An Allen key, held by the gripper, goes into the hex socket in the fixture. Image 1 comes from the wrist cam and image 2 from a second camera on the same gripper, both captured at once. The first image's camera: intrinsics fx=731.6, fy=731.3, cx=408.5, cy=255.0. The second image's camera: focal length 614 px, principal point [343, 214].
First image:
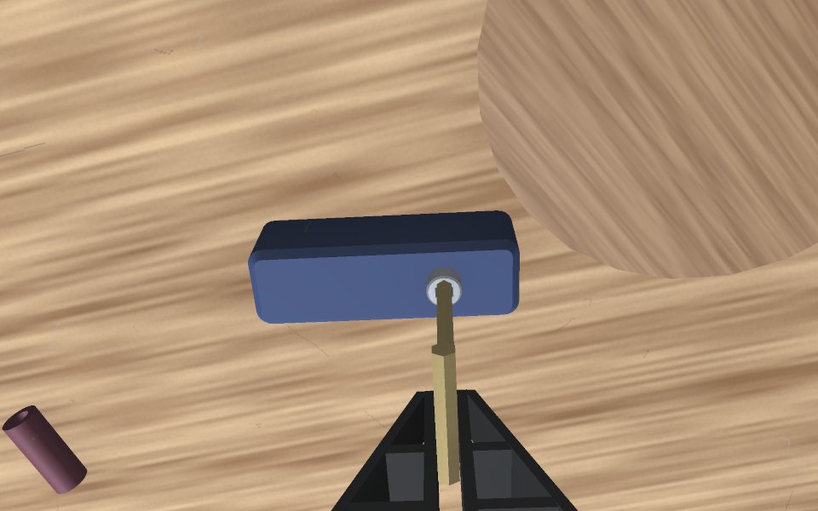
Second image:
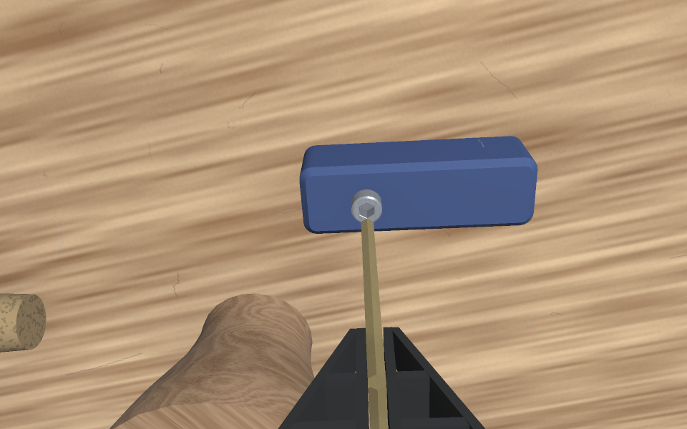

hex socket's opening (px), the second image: [366, 210]
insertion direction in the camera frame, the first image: [0.02, -0.45, 0.89]
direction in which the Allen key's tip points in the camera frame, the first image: [0.03, -0.42, 0.91]
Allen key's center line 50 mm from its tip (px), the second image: [375, 365]

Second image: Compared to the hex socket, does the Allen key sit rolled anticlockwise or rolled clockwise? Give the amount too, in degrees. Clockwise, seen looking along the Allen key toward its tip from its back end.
0°

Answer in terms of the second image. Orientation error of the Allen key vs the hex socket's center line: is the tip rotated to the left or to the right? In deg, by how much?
left, 1°

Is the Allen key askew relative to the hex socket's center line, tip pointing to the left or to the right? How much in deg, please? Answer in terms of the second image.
left, 1°

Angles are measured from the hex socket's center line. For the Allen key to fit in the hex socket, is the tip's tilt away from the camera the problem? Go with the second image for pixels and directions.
No

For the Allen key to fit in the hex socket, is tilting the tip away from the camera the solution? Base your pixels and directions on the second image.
Yes
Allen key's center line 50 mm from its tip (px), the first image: [447, 440]
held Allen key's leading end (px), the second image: [367, 224]
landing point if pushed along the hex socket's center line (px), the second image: [367, 219]
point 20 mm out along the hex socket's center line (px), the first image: [446, 344]
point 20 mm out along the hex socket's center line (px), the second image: [368, 251]
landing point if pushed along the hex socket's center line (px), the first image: [443, 281]

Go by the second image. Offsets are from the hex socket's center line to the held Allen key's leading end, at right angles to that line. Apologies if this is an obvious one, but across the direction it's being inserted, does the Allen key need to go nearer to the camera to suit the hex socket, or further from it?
nearer

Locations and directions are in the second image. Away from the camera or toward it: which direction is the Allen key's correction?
Toward the camera.
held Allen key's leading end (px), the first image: [444, 287]
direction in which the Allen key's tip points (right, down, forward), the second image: [0.00, -0.49, 0.87]
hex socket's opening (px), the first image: [444, 292]

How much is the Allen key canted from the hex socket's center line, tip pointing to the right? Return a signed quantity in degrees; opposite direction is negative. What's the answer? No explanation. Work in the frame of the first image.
1

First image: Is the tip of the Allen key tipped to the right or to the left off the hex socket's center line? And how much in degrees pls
right, 1°
